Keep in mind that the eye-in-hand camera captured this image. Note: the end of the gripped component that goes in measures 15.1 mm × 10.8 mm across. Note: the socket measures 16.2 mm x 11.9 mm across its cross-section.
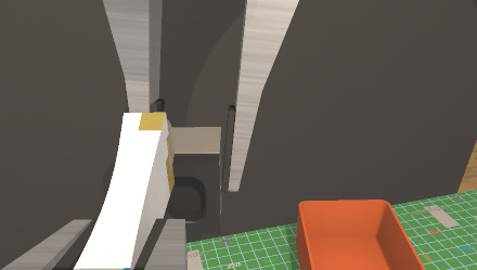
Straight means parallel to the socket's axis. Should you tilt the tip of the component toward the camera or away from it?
away
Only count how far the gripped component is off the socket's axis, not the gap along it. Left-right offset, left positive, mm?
14 mm
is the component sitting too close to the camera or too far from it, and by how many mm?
too close to the camera, 18 mm
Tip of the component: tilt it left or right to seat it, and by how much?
Right by 4°
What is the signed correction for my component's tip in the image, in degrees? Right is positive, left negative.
4°
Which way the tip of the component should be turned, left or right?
It should be turned to the right.
